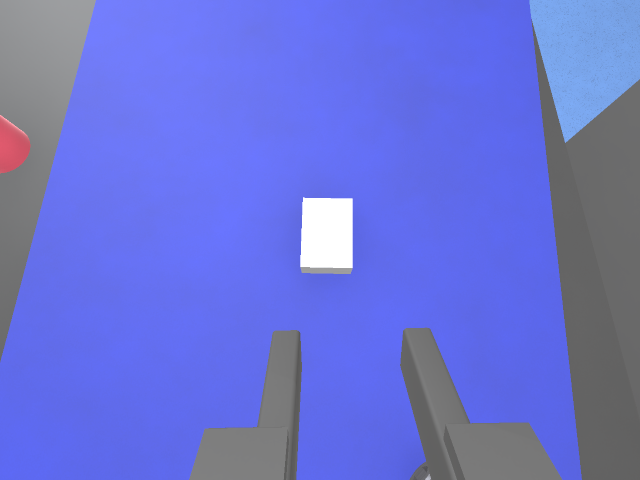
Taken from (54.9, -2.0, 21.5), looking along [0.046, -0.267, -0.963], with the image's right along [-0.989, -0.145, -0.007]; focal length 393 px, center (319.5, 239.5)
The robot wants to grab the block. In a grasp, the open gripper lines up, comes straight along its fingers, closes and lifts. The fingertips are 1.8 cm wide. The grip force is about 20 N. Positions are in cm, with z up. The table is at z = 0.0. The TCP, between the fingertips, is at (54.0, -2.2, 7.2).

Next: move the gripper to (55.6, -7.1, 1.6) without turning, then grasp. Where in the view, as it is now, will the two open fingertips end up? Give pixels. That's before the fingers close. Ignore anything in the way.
(289, 248) and (357, 247)

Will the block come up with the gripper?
Yes.

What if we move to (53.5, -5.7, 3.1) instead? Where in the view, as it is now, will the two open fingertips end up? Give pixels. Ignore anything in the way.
(326, 276) and (400, 274)

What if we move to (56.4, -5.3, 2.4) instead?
(266, 278) and (337, 276)

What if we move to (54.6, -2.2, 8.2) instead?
(279, 347) and (387, 345)

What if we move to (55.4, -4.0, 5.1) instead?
(276, 300) and (361, 298)
